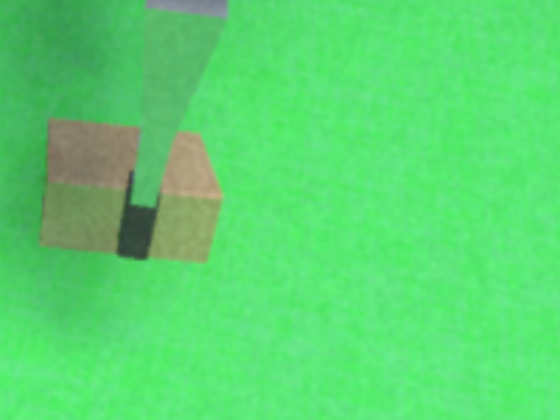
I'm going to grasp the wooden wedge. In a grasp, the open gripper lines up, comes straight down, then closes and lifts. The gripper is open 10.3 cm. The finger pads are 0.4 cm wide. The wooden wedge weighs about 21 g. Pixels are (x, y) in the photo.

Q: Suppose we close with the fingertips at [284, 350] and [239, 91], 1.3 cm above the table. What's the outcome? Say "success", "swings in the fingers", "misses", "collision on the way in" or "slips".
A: misses
